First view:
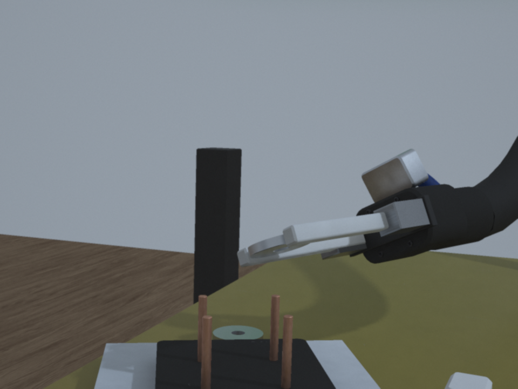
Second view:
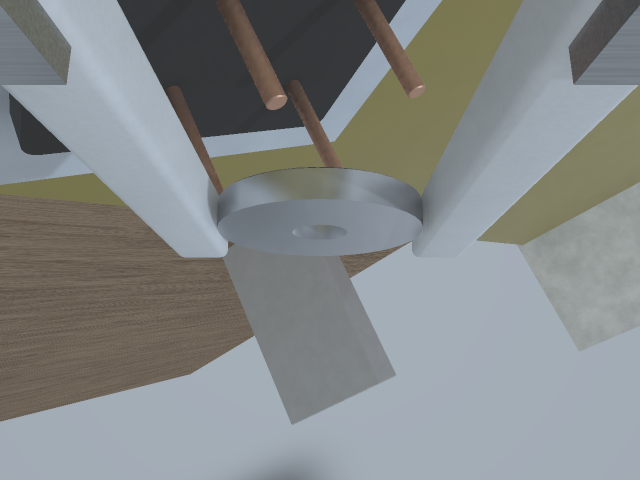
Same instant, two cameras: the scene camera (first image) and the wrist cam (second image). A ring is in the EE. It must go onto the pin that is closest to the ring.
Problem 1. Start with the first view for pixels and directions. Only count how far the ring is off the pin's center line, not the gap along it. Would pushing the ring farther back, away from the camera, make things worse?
Yes

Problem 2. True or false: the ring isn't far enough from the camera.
False

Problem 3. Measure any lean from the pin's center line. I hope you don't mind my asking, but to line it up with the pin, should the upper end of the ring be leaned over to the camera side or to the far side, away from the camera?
Camera side

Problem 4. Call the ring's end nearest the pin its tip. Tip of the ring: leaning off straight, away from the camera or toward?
Toward

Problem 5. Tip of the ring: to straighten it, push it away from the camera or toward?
Away

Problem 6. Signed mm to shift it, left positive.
3.1 mm

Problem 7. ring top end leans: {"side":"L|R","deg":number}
{"side":"L","deg":17}

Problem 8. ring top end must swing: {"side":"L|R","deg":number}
{"side":"R","deg":17}
